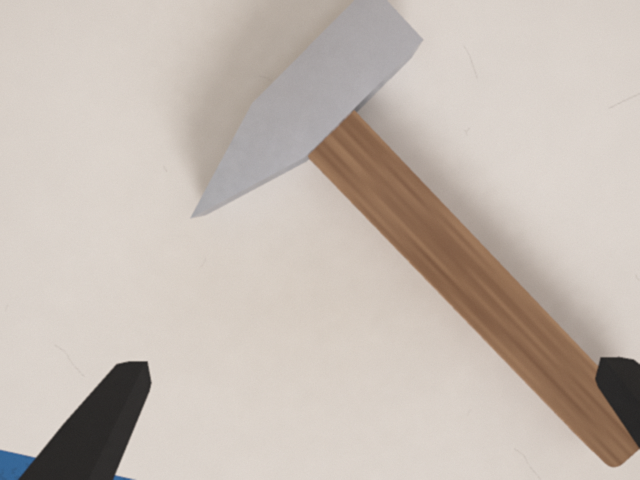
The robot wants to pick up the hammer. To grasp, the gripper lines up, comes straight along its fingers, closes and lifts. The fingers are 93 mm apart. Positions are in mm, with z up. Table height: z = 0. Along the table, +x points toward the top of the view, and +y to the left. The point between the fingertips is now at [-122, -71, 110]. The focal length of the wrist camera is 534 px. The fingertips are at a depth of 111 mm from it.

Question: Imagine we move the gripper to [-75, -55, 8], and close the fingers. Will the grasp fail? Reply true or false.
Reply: true

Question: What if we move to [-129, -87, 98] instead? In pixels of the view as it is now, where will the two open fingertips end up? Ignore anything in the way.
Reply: [235, 385] and [638, 382]
